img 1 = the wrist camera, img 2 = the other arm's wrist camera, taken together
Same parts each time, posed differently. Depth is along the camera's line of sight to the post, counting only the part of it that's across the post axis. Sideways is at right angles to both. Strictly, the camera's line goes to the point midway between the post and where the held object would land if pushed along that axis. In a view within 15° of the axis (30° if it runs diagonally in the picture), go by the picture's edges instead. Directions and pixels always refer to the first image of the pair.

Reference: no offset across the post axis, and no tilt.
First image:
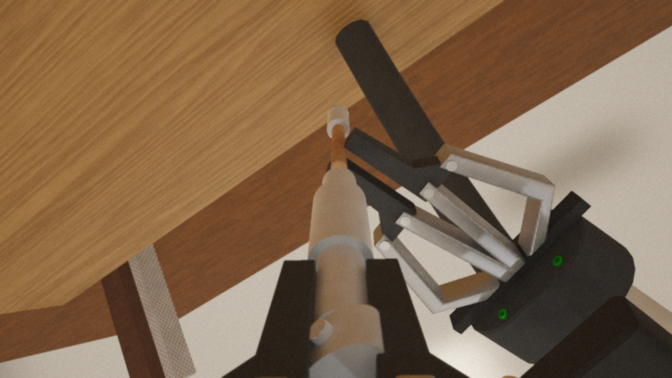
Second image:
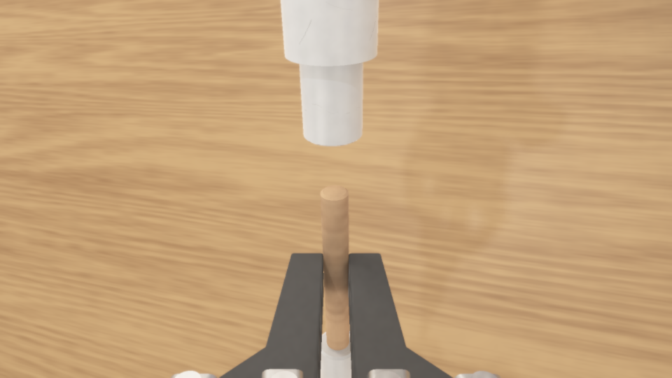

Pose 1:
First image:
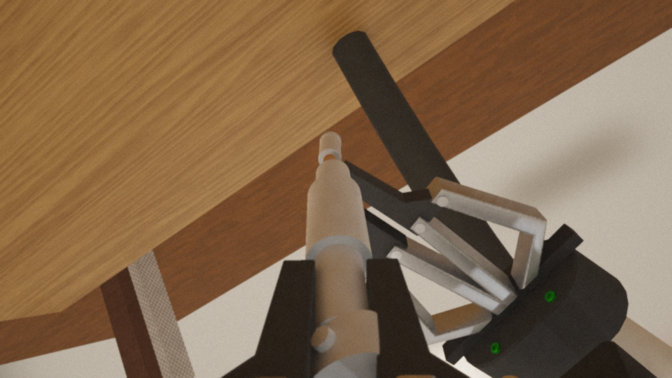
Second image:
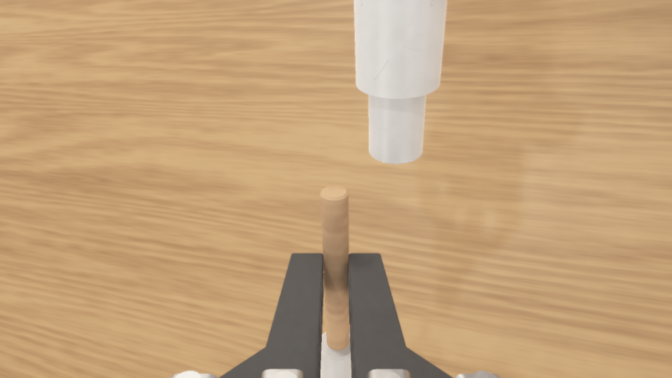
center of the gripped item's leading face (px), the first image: (332, 174)
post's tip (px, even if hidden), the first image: (328, 206)
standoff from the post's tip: 6.0 mm

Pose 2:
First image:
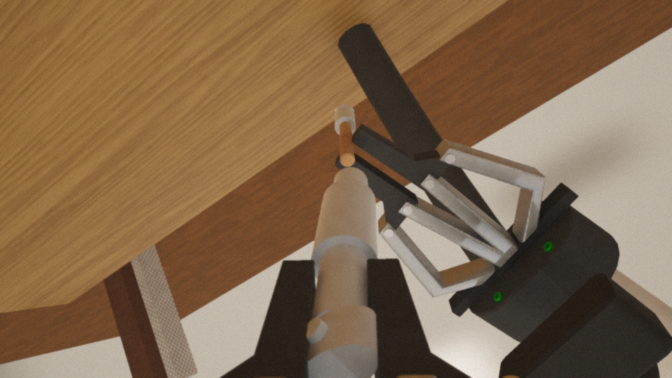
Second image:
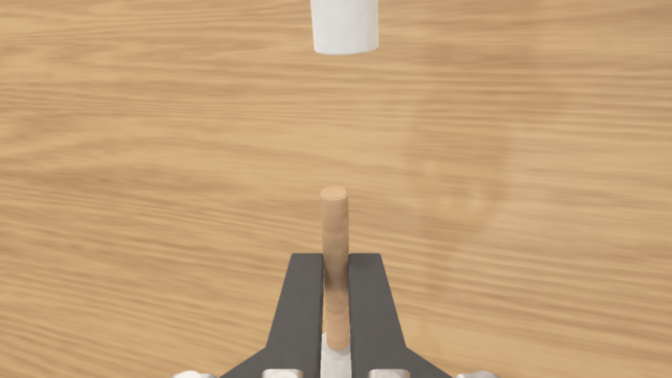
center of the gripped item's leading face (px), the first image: (350, 182)
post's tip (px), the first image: (347, 160)
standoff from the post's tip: 30.4 mm

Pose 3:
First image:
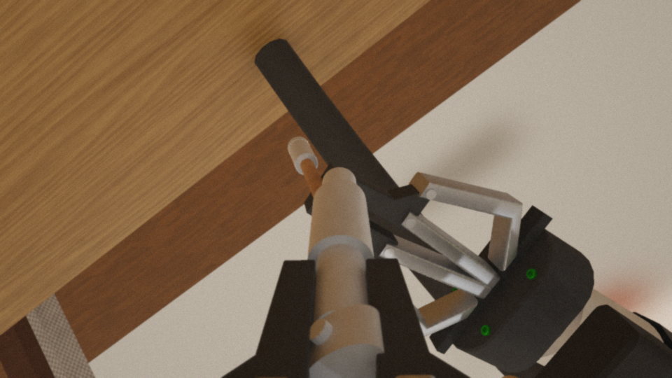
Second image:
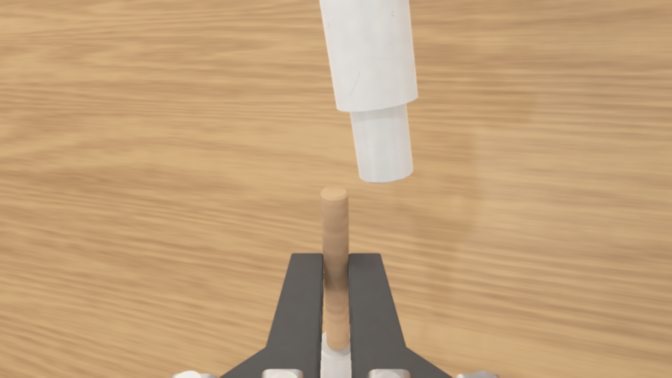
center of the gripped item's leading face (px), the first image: (339, 182)
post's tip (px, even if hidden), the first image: (327, 209)
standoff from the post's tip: 2.4 mm

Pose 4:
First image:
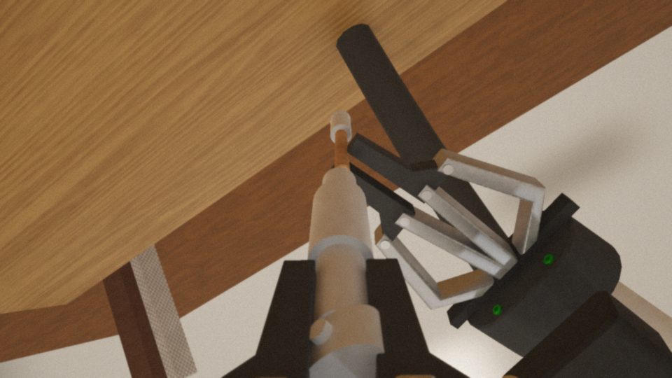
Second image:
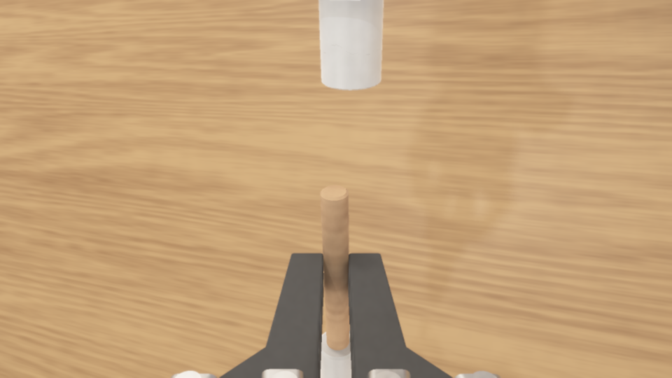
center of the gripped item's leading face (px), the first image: (339, 182)
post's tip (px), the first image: (342, 171)
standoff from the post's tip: 23.3 mm
